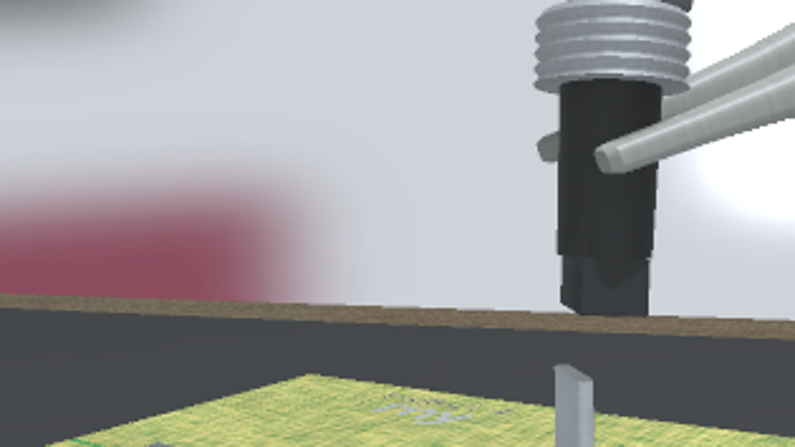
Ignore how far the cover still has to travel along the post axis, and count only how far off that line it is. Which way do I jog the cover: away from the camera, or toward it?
away
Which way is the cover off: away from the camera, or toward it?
toward
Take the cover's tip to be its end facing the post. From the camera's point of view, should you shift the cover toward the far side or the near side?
The far side
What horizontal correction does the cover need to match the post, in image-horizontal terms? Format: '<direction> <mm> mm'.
left 4.4 mm
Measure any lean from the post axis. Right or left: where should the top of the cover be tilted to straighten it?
left
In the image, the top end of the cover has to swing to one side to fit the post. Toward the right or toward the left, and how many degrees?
Toward the left, 3.0°
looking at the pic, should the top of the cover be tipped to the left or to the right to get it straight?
left
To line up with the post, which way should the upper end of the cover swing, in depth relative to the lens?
Toward the lens
